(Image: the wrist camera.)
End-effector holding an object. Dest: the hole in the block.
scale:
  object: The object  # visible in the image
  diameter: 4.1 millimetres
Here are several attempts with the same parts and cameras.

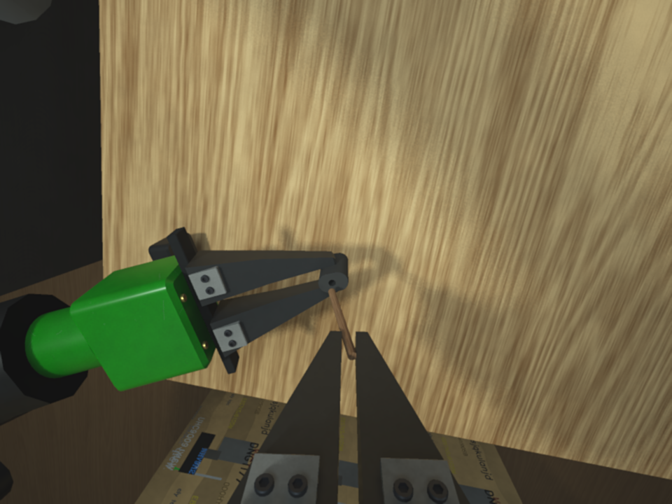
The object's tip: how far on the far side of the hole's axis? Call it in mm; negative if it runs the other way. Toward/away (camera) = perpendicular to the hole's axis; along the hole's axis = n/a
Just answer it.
1.6
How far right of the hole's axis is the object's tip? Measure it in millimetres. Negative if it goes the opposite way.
0.2
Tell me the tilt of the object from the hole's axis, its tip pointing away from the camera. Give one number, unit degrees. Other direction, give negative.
2
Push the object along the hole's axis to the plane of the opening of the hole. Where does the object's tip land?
(332, 285)

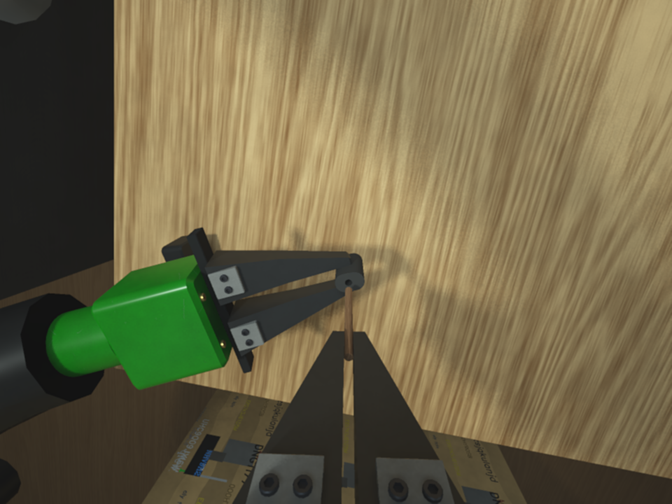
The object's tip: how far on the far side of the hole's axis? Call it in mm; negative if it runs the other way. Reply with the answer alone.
0.0
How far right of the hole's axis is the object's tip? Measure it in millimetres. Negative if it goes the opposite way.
0.0
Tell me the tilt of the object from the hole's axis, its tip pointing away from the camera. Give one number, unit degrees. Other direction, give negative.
0
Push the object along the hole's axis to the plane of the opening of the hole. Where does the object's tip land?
(348, 282)

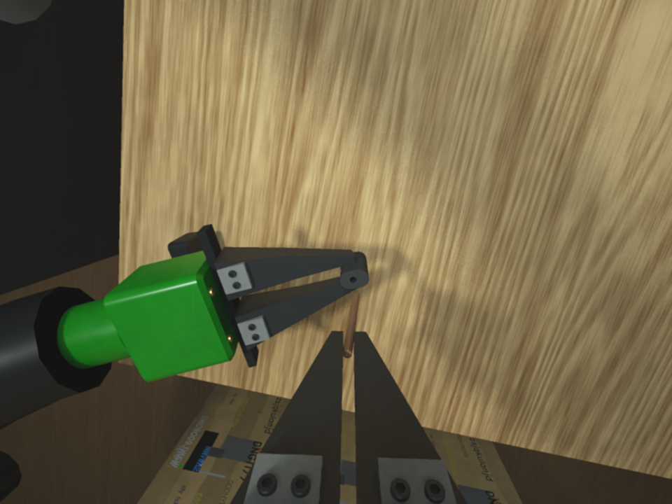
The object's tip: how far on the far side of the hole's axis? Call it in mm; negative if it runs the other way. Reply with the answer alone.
2.9
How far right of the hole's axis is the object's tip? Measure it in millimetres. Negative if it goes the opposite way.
1.5
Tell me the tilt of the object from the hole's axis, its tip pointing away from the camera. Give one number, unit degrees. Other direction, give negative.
5
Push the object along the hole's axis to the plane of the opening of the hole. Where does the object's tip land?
(355, 283)

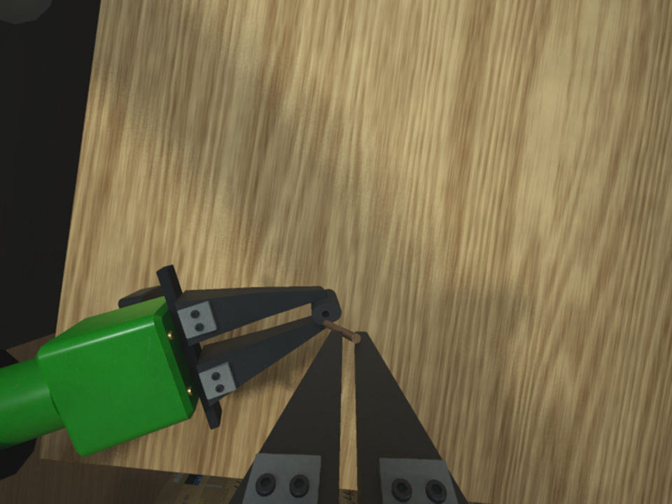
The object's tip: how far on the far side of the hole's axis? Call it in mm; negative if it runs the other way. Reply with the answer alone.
4.1
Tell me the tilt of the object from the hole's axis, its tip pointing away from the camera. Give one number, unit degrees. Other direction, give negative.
14
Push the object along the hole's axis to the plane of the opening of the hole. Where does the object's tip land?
(325, 320)
